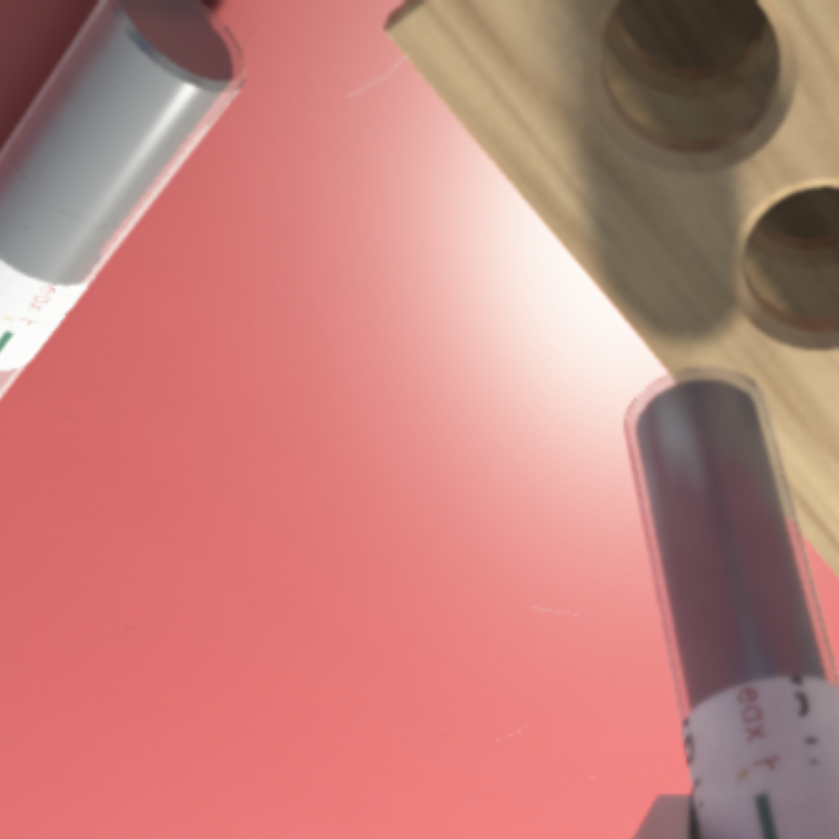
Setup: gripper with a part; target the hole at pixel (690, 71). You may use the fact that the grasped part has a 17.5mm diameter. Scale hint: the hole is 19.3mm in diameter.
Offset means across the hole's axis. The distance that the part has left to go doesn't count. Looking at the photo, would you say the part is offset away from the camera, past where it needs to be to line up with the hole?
Yes

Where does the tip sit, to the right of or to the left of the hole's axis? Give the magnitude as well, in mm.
right, 0.9 mm

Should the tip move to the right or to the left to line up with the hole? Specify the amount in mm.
left, 0.9 mm

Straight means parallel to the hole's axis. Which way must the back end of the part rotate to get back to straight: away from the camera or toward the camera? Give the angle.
Toward the camera, 15.3°

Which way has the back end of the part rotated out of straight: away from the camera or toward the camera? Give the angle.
Away from the camera, 15.3°
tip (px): x=694, y=410
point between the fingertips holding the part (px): x=791, y=812
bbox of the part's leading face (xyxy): [629, 367, 757, 451]
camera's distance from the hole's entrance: 14.5 cm
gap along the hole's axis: 8.8 mm
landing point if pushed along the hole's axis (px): x=694, y=369
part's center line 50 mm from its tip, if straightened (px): x=691, y=728
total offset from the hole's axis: 37.1 mm
